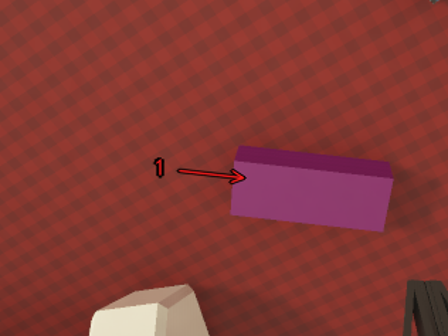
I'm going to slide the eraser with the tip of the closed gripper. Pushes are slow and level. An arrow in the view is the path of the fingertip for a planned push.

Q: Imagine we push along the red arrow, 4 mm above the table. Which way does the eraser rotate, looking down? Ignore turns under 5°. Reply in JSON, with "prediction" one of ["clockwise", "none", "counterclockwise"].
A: {"prediction": "none"}
